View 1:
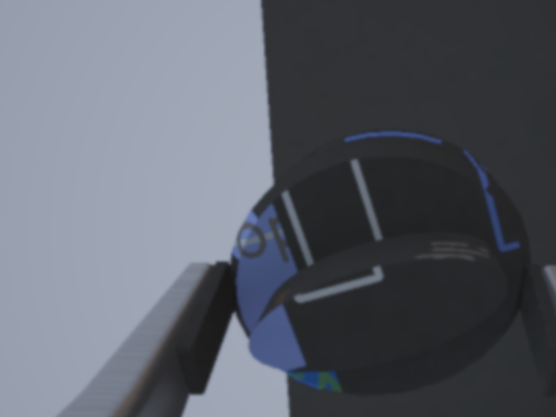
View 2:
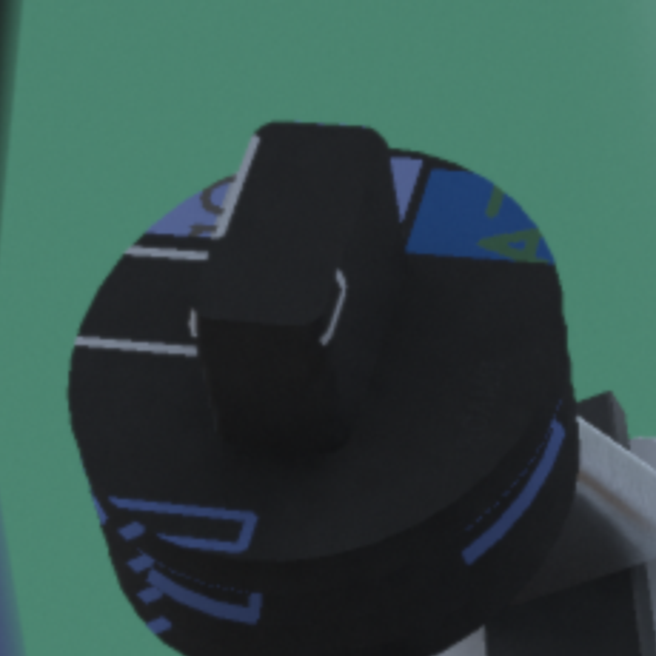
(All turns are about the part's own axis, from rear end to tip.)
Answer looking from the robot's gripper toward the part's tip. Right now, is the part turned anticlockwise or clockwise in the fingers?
Anticlockwise
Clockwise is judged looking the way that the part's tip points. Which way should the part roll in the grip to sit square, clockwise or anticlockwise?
Clockwise
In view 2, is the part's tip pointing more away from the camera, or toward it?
Toward
